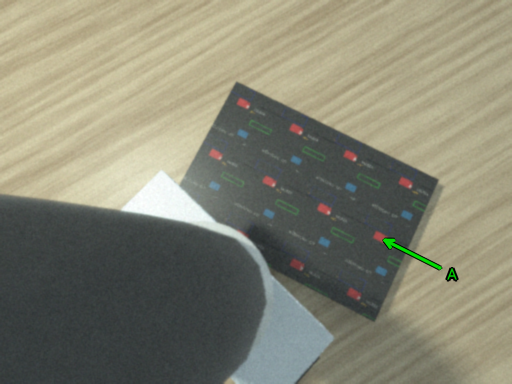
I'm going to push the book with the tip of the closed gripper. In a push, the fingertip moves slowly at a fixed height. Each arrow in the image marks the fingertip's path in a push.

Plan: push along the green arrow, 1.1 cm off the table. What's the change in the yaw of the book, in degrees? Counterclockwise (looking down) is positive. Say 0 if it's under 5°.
0
